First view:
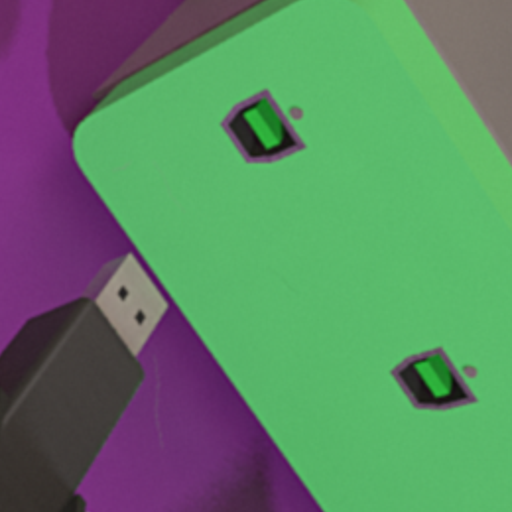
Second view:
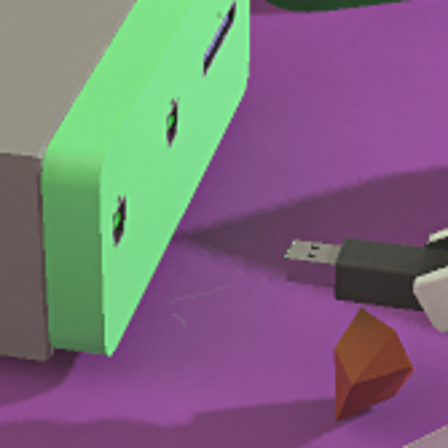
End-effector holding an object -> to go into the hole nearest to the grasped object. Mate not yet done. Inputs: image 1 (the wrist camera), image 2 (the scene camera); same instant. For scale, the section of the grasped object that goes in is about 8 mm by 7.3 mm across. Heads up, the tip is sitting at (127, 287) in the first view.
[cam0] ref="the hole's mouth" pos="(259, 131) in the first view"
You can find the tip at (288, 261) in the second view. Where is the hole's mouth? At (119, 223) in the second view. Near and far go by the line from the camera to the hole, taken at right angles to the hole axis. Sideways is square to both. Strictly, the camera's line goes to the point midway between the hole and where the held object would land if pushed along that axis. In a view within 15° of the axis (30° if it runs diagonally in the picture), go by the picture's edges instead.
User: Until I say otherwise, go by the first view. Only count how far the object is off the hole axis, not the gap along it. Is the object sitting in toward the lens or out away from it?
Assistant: out

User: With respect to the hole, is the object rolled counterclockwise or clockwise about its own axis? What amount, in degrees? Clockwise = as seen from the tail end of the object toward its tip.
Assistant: 0°
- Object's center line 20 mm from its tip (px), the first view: (54, 391)
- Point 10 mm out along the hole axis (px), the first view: (239, 162)
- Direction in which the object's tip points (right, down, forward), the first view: [0.43, -0.42, 0.80]
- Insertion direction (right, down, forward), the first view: [0.43, -0.42, 0.80]
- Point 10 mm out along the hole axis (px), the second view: (159, 228)
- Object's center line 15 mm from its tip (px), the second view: (352, 270)
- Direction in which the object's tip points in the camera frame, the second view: [-0.95, -0.14, 0.29]
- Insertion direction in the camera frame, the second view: [-0.95, -0.14, 0.29]
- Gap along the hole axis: 41 mm
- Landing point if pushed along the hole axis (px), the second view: (118, 239)
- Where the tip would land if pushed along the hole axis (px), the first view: (235, 134)

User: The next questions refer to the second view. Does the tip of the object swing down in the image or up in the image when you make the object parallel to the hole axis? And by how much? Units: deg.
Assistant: 0°

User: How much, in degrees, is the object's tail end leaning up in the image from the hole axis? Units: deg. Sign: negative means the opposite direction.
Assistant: 0
